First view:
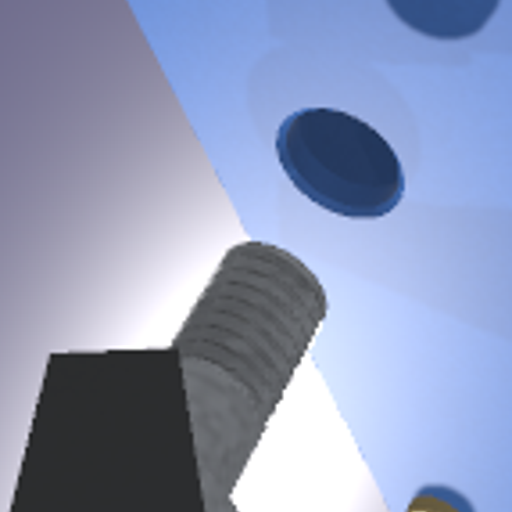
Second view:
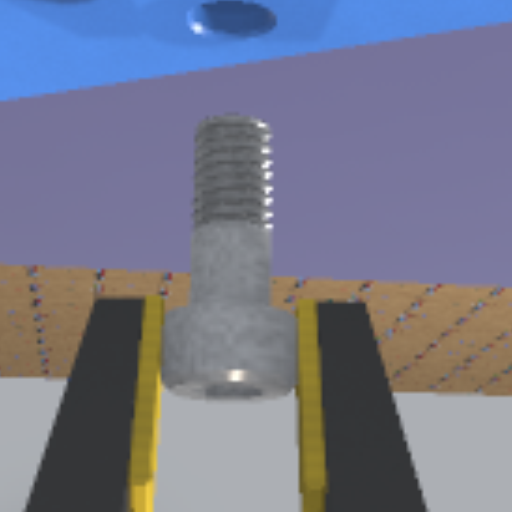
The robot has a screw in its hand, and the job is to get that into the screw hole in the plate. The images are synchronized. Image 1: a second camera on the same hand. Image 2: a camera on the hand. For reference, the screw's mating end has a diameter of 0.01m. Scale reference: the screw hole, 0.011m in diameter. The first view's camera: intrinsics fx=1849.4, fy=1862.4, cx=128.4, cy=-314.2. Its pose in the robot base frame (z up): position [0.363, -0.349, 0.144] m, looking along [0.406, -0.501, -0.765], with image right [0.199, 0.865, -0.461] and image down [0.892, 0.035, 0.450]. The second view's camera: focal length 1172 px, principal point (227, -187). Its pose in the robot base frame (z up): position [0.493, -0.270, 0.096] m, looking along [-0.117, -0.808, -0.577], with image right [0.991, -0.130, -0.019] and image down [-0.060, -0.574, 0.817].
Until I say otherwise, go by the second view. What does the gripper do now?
It's lined up and straight, so push it straight in.
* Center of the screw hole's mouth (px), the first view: (339, 163)
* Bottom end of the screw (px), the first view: (275, 285)
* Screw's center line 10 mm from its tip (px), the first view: (225, 373)
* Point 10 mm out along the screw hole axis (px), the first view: (296, 239)
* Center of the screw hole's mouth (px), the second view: (231, 20)
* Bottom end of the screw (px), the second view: (233, 127)
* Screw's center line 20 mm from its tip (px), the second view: (230, 291)
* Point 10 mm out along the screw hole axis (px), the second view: (230, 90)
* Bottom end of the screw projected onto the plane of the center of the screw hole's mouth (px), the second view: (234, 19)
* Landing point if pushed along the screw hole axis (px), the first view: (342, 168)
